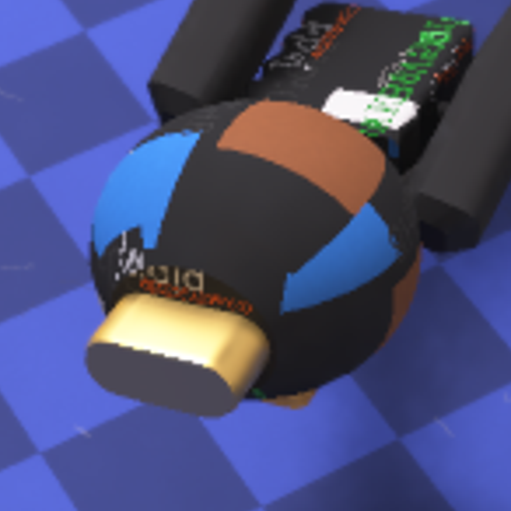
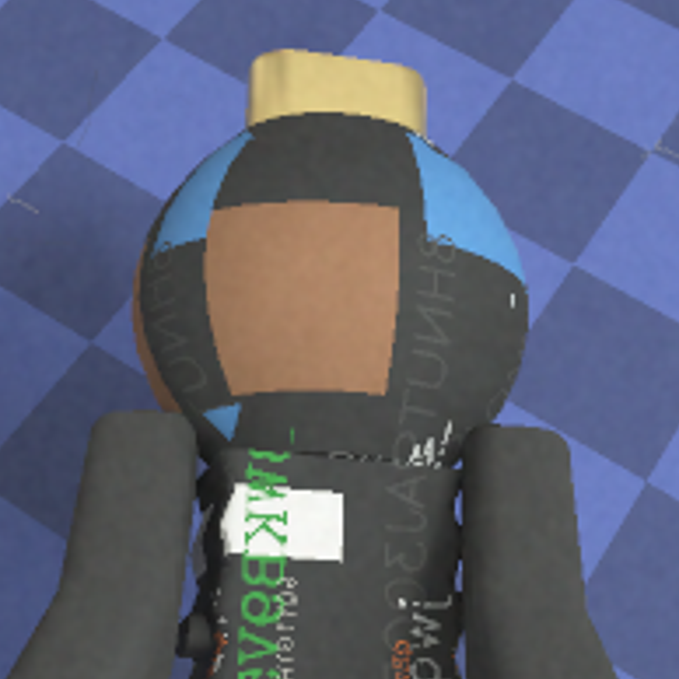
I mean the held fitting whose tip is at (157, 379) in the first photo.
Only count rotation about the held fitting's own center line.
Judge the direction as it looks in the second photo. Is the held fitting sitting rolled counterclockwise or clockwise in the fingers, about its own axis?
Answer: clockwise
